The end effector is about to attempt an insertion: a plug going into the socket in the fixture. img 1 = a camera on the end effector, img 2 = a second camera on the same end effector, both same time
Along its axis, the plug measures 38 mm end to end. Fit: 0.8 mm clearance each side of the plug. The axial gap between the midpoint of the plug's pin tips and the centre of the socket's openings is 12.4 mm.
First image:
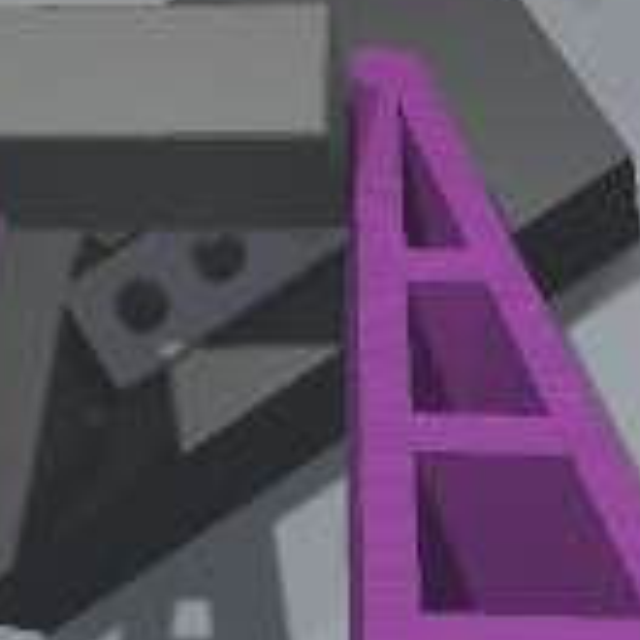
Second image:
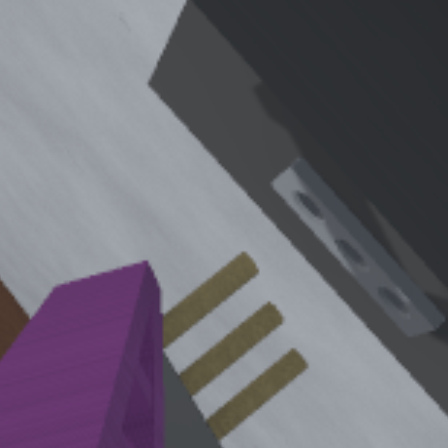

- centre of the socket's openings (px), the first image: [215, 255]
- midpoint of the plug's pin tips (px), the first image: [209, 225]
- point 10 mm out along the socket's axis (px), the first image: [189, 228]
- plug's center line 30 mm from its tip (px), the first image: [152, 110]
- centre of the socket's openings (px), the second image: [351, 255]
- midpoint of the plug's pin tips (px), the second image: [275, 312]
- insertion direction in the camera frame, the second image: [0.70, -0.70, 0.14]
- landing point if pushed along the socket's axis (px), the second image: [345, 243]
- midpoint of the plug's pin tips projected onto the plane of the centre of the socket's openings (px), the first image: [240, 258]
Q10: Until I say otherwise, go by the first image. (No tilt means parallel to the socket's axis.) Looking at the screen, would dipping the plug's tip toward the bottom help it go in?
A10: No
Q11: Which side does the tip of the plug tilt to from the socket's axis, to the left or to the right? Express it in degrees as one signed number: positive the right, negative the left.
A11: -5
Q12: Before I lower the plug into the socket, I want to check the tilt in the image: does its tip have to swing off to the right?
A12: Yes
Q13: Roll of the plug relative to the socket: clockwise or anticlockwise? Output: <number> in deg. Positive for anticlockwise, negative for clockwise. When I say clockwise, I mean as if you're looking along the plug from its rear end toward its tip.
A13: -33
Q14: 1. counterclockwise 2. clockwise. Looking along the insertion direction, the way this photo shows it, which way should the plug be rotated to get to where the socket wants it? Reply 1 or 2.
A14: 1
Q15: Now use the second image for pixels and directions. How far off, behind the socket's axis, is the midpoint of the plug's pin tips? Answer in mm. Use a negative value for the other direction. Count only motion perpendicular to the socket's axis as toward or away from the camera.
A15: -2
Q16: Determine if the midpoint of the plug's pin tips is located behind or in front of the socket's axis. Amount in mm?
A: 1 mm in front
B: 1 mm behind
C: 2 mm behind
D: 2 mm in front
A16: D
